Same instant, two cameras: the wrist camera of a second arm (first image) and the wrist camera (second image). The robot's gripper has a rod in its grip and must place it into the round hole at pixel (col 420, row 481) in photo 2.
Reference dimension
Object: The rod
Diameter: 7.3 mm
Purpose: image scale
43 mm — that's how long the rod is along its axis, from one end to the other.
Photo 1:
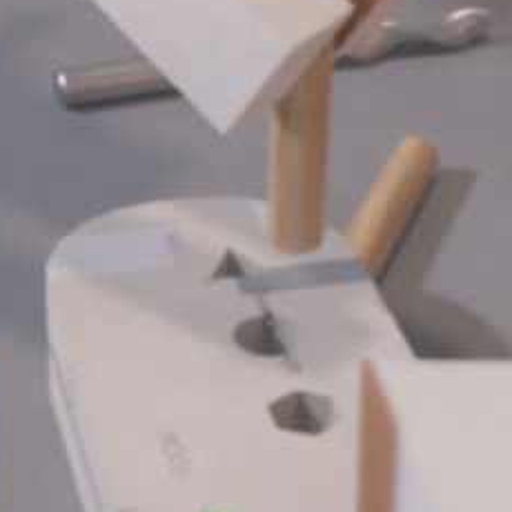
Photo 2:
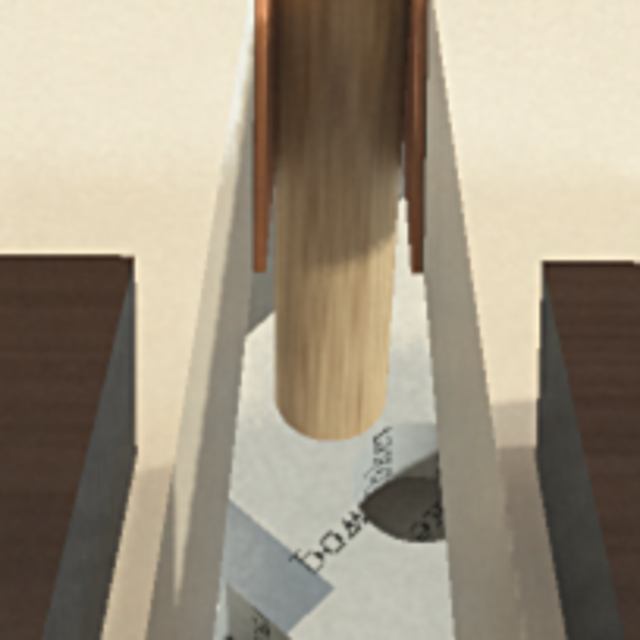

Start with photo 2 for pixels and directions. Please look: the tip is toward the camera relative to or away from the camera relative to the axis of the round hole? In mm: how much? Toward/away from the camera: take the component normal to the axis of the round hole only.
1 mm toward
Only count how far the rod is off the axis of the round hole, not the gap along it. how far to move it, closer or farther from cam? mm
farther, 1 mm
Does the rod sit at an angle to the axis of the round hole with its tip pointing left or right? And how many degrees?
1 deg left
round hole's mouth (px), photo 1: (269,335)
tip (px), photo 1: (295,238)
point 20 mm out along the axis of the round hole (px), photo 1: (275,203)
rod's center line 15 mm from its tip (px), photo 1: (299,136)
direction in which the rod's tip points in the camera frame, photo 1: [0.00, 0.80, 0.60]
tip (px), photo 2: (330,392)
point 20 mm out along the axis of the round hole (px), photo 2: (430,310)
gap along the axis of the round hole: 12 mm
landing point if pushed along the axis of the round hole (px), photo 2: (329,487)
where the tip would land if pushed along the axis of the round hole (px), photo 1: (291,312)
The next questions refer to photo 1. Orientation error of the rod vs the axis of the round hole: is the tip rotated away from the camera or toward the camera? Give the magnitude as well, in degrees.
1 deg away
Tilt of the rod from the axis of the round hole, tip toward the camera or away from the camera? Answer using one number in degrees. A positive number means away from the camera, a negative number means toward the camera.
+1
